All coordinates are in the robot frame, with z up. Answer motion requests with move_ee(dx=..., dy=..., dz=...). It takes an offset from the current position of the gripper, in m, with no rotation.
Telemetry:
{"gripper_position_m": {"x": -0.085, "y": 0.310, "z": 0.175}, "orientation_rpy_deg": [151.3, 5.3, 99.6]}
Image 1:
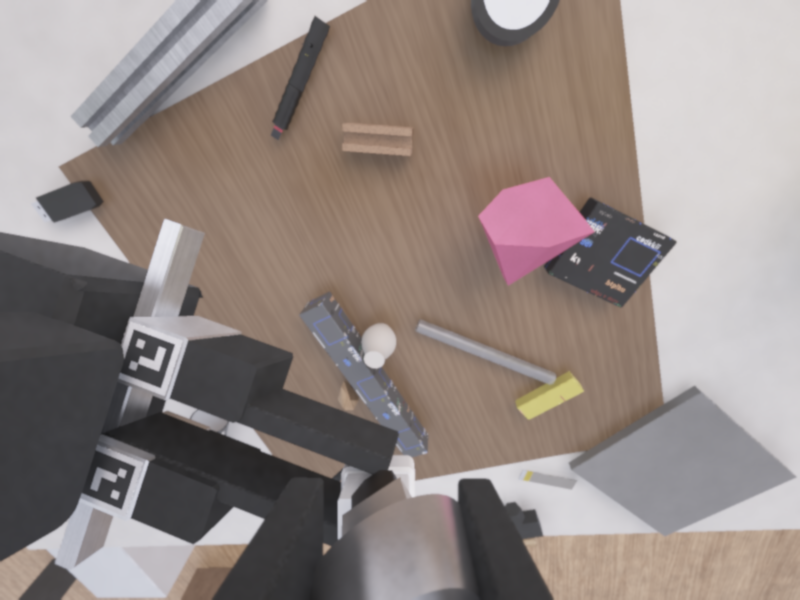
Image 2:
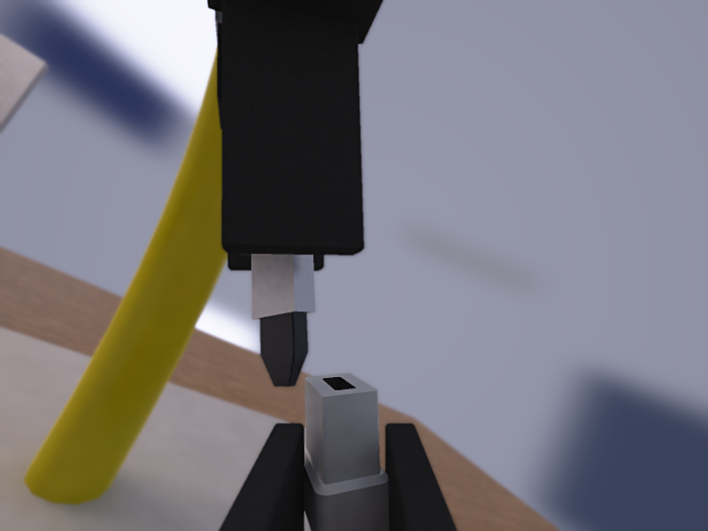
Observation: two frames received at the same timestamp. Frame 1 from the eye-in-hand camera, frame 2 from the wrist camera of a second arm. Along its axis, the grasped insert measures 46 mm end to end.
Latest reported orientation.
[151.3, 5.3, 99.6]
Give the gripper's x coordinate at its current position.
-0.085 m
